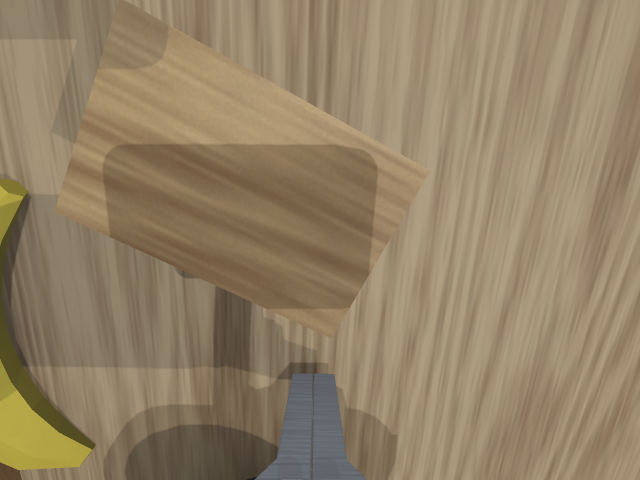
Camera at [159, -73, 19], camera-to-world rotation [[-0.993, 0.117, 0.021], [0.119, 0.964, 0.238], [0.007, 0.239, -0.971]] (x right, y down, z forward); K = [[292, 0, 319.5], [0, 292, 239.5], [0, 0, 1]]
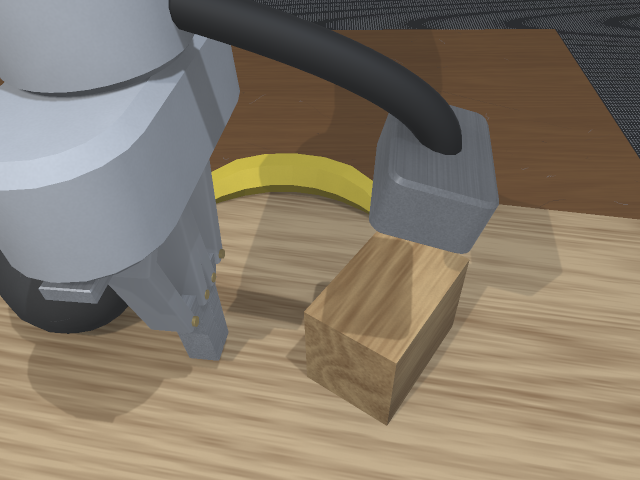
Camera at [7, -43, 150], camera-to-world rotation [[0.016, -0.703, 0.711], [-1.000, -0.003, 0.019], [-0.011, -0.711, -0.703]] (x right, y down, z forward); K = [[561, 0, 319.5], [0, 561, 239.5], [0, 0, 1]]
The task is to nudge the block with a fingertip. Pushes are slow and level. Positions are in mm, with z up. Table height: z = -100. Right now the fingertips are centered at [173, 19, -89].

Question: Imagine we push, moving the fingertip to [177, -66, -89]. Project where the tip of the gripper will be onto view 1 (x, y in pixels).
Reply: [273, 195]

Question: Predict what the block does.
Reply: It slides, and turns counterclockwise by about 25° (seen from above).

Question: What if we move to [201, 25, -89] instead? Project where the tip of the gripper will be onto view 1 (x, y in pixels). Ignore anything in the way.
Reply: [252, 406]

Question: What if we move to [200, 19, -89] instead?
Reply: [250, 394]
